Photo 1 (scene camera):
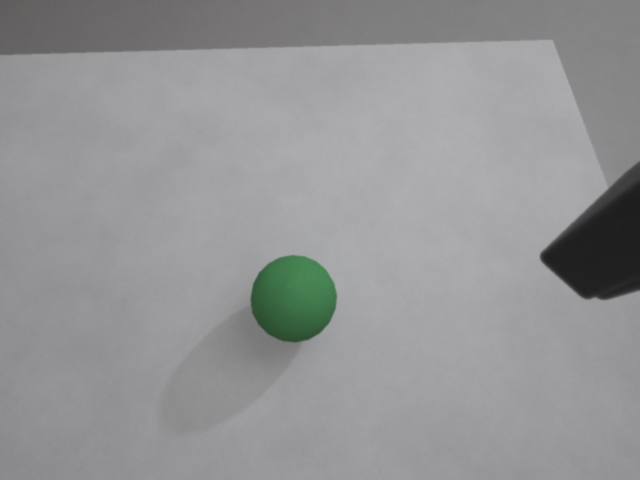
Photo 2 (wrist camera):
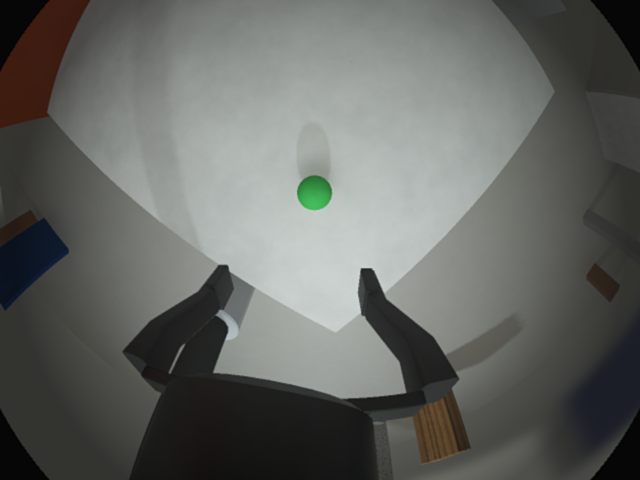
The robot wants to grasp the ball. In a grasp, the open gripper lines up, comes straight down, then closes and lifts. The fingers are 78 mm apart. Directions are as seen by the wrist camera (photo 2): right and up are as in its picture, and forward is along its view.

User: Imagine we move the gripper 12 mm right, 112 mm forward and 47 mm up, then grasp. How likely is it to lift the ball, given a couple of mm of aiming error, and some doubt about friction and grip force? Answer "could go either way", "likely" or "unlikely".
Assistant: unlikely
